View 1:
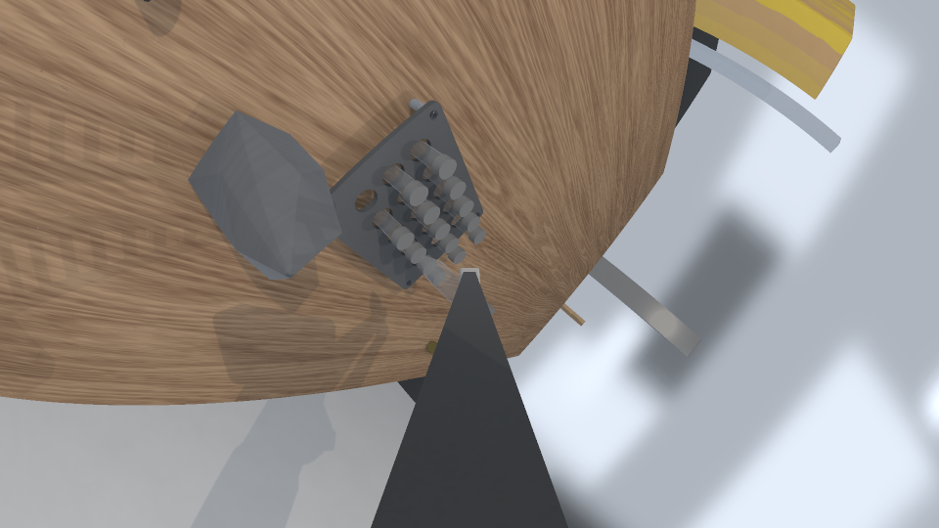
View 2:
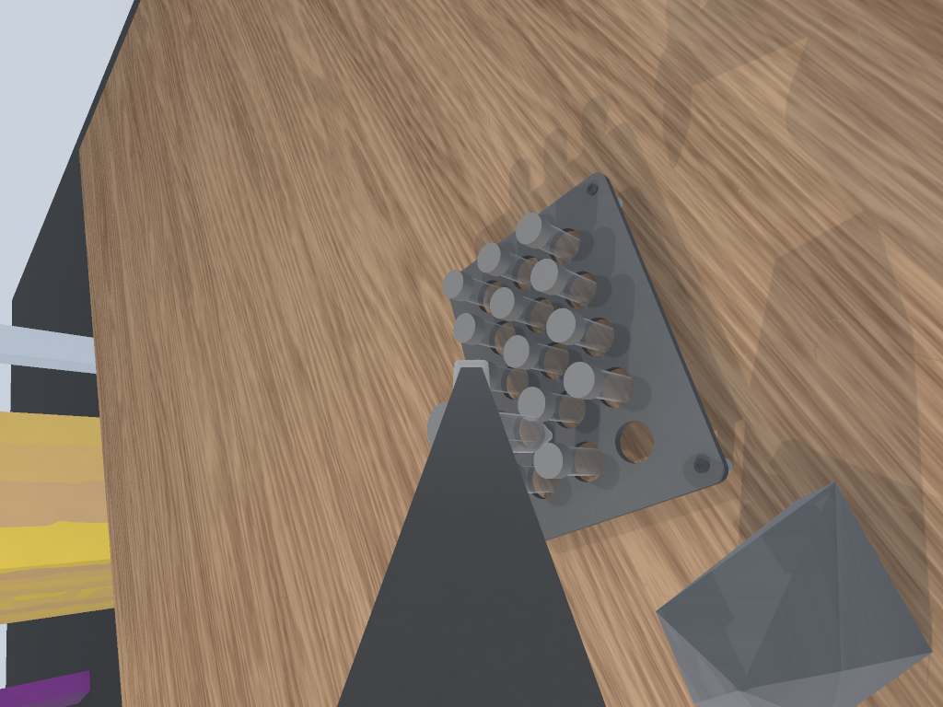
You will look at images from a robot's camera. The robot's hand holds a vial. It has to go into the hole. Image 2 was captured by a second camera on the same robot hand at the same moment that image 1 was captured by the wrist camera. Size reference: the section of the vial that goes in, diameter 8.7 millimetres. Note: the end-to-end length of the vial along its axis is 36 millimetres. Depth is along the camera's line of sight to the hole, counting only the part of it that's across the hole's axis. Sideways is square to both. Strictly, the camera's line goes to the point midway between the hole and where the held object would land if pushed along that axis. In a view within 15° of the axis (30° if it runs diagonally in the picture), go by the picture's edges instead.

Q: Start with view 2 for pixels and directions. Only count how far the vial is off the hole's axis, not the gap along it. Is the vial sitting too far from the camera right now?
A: No
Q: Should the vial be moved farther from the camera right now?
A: Yes
